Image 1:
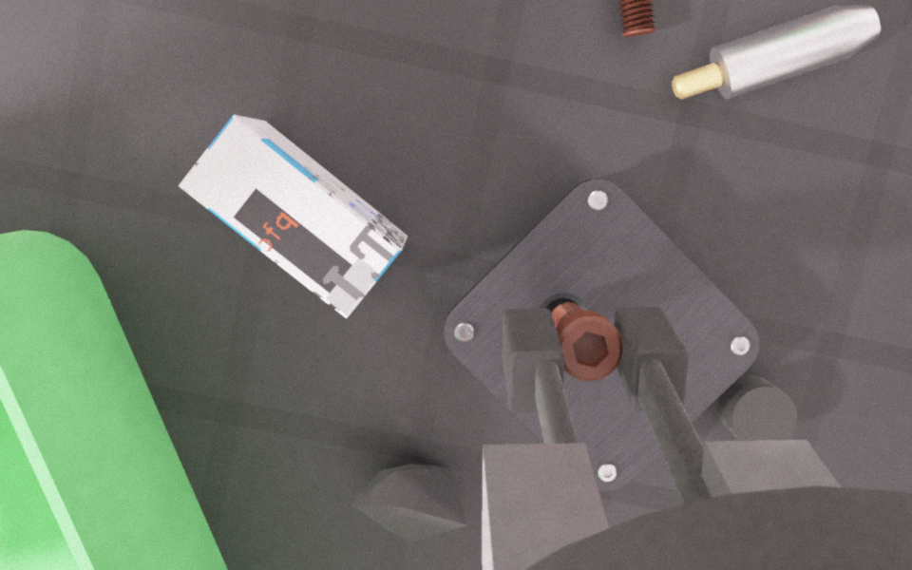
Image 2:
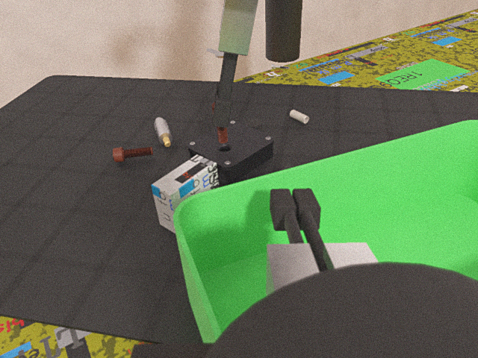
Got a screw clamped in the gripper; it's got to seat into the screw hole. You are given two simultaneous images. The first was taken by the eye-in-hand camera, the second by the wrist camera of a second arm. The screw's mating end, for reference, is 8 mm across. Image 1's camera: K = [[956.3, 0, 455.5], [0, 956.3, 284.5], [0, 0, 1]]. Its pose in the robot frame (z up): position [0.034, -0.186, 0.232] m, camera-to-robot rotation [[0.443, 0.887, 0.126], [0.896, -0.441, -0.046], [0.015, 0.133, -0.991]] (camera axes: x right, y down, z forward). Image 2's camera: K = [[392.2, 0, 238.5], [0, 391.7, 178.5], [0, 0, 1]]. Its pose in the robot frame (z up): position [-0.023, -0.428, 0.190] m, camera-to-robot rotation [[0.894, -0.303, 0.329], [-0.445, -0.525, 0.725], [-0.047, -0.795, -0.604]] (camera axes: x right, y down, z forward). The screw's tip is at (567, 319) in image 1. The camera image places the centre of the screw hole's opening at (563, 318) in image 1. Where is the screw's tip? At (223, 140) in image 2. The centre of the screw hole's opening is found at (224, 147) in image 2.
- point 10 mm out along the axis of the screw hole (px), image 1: (569, 326)
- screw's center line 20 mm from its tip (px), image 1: (580, 336)
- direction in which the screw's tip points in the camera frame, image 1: [-0.01, -0.13, 0.99]
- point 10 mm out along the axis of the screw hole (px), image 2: (223, 137)
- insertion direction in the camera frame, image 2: [0.05, 0.80, 0.60]
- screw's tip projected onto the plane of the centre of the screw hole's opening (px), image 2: (223, 147)
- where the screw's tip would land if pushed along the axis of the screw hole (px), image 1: (563, 314)

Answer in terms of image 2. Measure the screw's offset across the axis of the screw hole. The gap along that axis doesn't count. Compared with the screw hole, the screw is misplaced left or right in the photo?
Left

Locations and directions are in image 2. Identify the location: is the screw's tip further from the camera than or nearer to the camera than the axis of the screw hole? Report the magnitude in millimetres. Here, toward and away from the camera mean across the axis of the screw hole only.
0.1 mm further
